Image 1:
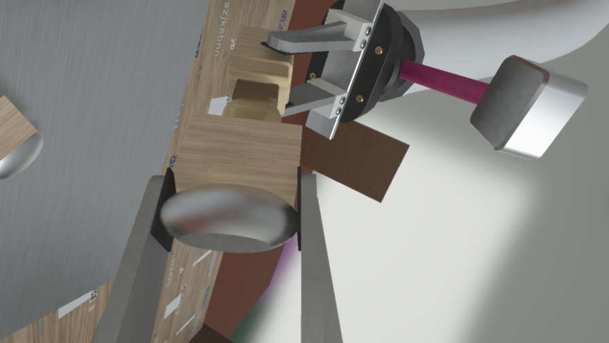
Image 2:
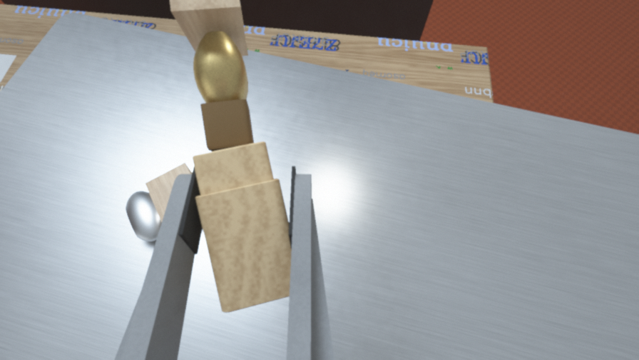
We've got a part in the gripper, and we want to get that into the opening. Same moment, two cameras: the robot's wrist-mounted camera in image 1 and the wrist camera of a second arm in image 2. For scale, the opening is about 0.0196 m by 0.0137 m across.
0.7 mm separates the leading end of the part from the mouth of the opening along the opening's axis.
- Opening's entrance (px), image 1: (257, 94)
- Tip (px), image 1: (257, 94)
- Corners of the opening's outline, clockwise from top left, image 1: (236, 78), (279, 84), (277, 109), (236, 103)
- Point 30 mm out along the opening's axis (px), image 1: (248, 134)
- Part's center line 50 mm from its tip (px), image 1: (243, 162)
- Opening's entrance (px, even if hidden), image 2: (233, 151)
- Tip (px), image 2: (232, 149)
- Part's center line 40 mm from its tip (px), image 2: (214, 22)
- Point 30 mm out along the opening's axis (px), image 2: (212, 57)
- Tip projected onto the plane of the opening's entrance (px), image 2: (233, 151)
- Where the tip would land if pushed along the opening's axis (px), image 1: (257, 94)
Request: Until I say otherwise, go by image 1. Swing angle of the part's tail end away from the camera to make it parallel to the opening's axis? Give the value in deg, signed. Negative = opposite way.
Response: 4.6
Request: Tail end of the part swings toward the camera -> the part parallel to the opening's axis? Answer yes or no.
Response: No
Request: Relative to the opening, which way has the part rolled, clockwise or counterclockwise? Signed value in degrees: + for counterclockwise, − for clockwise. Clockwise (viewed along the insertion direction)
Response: 0.0
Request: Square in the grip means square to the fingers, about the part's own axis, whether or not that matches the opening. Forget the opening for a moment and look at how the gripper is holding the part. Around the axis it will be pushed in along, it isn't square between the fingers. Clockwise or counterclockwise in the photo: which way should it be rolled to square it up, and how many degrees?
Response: counterclockwise, 8.7 degrees
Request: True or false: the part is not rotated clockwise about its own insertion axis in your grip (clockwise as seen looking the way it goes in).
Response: False
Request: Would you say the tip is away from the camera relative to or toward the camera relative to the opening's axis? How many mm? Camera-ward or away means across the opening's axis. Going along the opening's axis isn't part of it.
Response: 0.0 mm
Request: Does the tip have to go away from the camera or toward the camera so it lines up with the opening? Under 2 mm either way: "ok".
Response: ok
